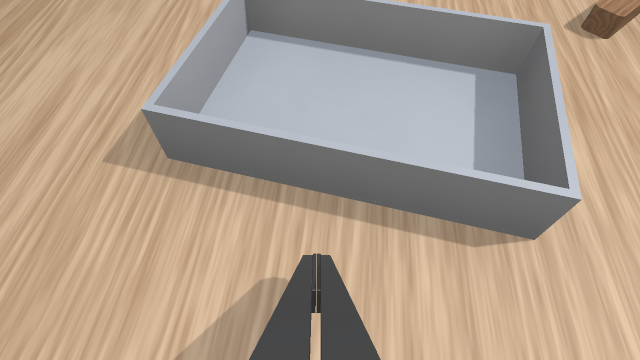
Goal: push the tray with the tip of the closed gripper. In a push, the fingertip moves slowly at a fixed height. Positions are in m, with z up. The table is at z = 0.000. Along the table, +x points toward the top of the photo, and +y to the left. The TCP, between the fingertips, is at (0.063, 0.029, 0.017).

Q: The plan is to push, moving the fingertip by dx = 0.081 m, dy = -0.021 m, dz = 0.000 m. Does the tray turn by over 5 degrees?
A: No

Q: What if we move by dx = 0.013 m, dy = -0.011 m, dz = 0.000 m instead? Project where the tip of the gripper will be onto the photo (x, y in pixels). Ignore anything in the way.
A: (341, 234)
